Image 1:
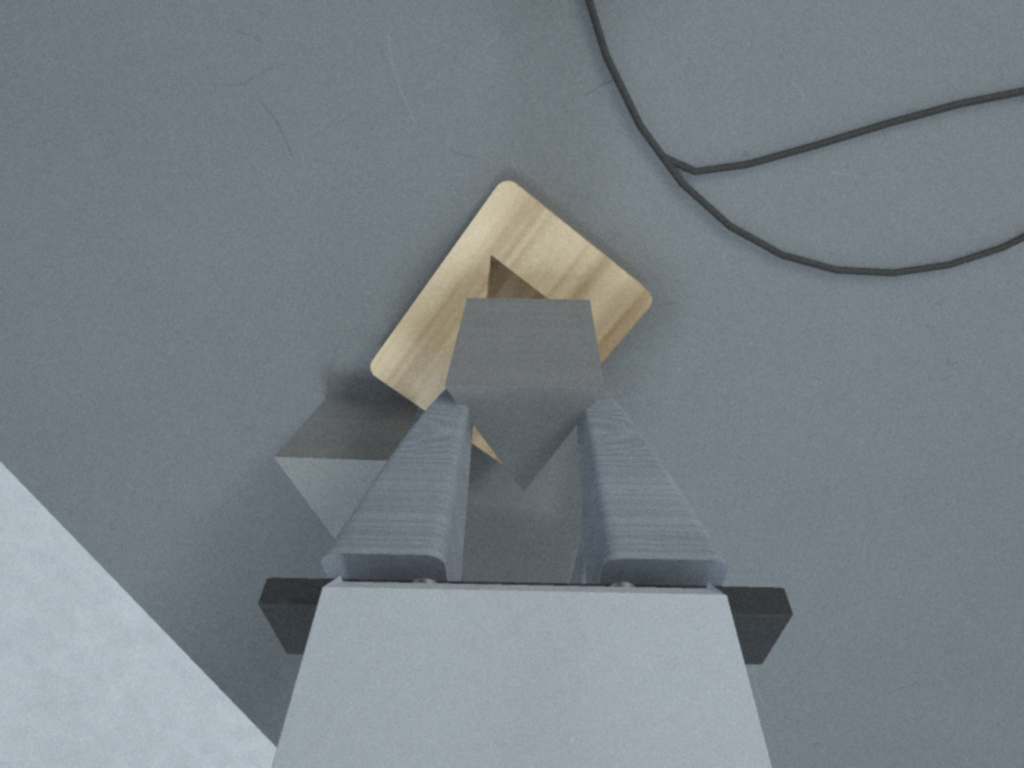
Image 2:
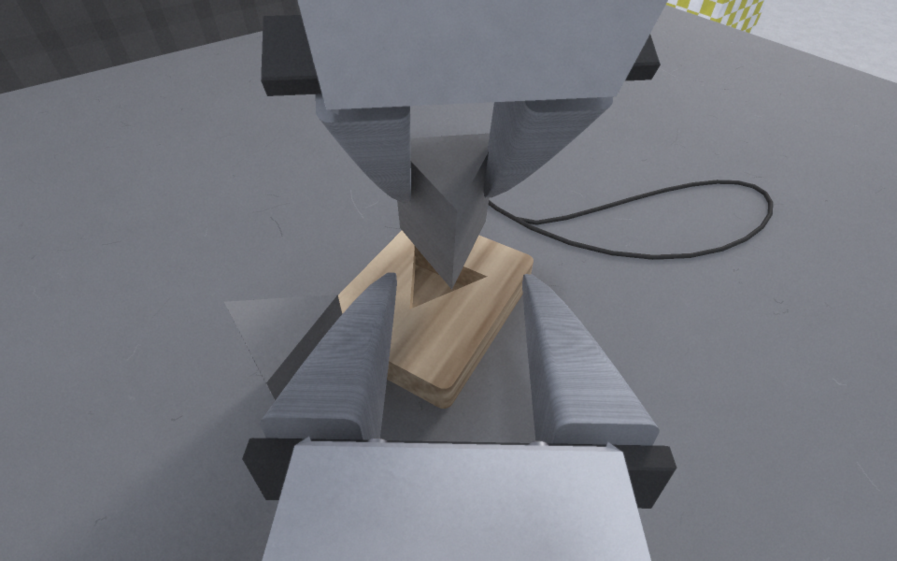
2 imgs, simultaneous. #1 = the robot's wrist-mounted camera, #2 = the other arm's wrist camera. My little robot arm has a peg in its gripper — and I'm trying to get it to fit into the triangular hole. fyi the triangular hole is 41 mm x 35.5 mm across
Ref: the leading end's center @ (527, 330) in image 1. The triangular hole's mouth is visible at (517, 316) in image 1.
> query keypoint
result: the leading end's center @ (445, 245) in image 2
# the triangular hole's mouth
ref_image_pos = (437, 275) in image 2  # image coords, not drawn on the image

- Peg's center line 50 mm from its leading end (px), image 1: (524, 418)
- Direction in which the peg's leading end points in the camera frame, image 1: [0.04, -0.53, 0.85]
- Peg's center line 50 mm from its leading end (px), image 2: (448, 165)
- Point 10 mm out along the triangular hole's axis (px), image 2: (437, 260)
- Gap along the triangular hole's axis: 19.5 mm
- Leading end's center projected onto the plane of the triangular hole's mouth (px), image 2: (445, 275)
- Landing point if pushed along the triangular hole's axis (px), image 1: (527, 316)

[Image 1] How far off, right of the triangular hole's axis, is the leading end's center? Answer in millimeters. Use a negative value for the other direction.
3.9

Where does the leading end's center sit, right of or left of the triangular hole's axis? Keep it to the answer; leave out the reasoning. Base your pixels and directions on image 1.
Right

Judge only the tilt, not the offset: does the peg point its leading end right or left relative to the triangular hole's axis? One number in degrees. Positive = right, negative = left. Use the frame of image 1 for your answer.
0.8

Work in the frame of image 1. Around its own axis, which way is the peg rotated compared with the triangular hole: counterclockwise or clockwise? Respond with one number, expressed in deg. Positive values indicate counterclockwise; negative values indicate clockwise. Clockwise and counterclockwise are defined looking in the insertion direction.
37.1

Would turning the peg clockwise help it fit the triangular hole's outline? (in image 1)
Yes.

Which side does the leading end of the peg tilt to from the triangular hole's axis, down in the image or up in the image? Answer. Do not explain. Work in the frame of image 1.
Up

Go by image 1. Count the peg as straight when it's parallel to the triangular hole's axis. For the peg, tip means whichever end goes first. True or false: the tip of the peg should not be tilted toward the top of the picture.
True

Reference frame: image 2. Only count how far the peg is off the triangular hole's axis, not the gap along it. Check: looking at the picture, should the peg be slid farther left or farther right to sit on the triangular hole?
Farther left

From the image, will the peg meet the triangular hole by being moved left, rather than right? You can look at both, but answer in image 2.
Yes

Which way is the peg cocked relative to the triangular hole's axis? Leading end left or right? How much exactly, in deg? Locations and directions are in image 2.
Left, 0.6 deg
